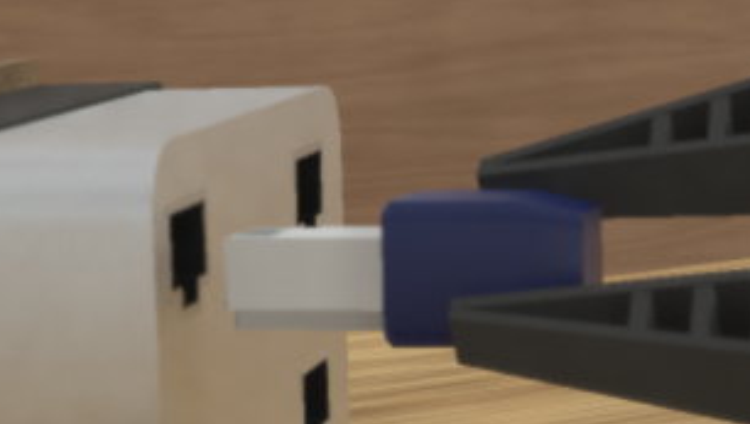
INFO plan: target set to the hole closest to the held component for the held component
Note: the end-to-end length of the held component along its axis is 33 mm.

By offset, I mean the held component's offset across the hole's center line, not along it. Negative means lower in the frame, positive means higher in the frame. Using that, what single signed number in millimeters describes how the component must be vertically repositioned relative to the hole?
+2.2 mm
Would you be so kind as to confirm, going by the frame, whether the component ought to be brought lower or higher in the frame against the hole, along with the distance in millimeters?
Higher, 2.2 mm
